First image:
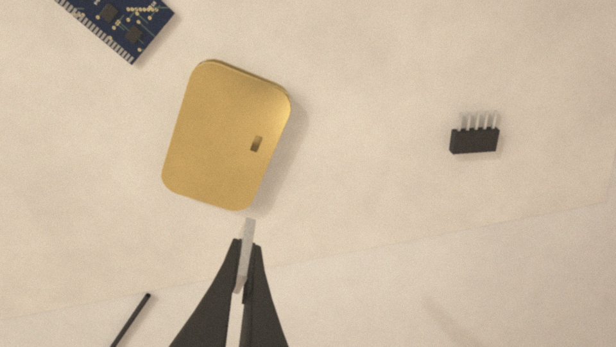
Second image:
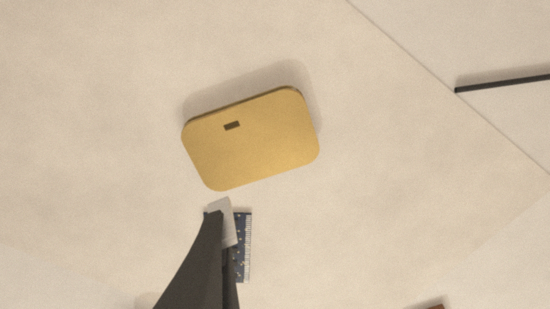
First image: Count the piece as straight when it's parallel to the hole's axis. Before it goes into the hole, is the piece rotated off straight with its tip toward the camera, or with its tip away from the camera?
It's rotated with its tip toward the camera.

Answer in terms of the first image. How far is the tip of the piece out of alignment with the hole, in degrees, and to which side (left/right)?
2 degrees, right

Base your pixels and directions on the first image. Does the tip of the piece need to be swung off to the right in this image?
No.

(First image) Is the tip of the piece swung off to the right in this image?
Yes.

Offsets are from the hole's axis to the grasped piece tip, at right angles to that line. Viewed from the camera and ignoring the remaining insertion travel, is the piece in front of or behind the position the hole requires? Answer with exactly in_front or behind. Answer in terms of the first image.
in_front

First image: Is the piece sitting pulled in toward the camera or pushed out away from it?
Pulled in toward the camera, 1.7 mm.
